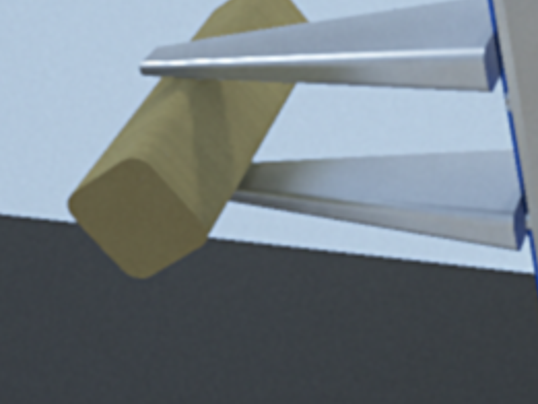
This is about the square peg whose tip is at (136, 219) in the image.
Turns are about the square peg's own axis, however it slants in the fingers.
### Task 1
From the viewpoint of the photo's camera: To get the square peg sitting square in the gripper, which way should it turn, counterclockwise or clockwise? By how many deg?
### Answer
27° clockwise
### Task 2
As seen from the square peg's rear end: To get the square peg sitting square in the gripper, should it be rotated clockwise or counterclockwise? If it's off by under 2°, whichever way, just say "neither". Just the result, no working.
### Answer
counterclockwise
